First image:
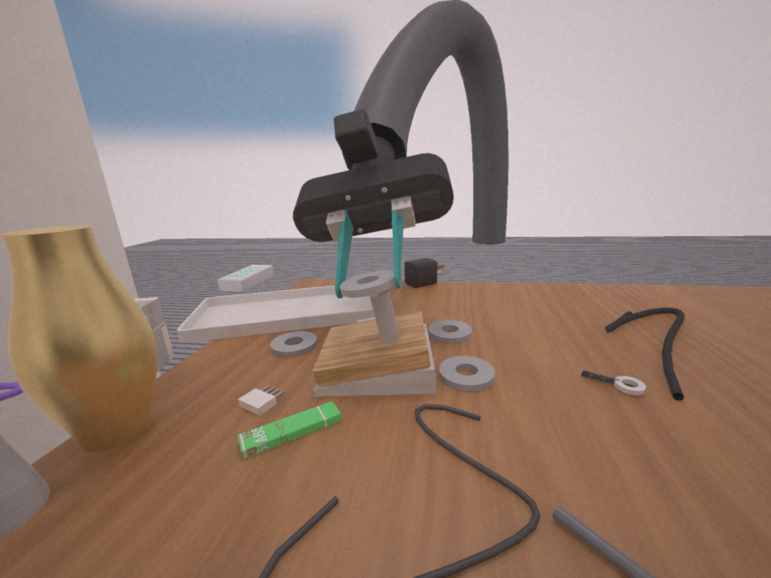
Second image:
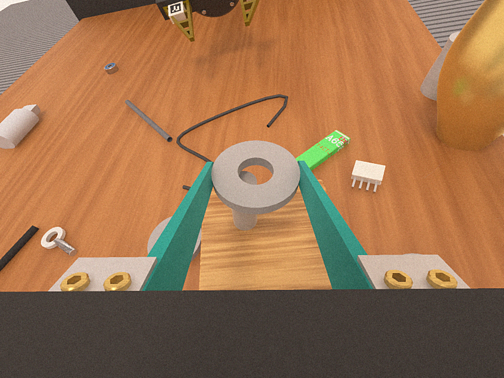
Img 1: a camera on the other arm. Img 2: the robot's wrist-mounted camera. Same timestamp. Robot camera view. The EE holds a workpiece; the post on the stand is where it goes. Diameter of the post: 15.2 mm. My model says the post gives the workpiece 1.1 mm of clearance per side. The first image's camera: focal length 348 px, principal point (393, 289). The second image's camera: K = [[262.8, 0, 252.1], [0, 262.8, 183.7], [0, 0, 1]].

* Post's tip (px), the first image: (379, 292)
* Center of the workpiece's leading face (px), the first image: (369, 286)
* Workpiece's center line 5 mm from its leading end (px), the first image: (367, 280)
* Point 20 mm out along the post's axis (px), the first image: (373, 267)
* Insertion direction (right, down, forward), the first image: [0.21, 0.93, 0.31]
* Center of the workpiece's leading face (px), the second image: (255, 178)
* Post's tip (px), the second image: (242, 181)
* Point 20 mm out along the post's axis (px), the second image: (240, 154)
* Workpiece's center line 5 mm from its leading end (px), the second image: (255, 171)
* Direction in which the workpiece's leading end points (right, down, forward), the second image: [0.02, 0.62, 0.78]
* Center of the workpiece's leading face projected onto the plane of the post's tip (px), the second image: (255, 184)
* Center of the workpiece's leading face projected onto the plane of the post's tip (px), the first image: (370, 293)
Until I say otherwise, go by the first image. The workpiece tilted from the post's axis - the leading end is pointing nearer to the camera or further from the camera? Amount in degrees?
0°
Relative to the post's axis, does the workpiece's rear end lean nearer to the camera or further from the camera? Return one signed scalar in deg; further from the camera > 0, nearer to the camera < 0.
0
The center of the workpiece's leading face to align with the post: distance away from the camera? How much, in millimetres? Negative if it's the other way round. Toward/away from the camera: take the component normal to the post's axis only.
-3.5
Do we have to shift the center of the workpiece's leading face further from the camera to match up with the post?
No
